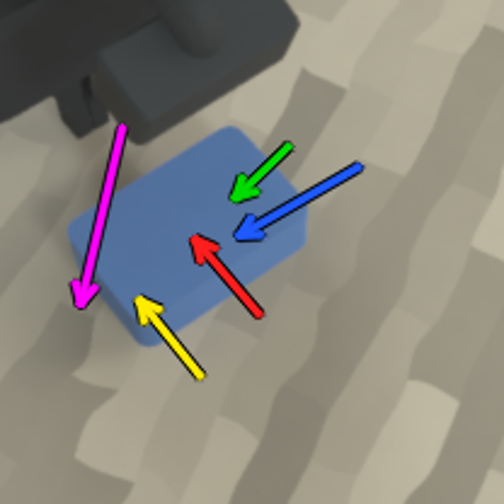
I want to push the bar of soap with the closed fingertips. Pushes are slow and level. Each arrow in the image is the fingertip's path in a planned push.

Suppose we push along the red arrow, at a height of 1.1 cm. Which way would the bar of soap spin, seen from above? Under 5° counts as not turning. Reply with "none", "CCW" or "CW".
none
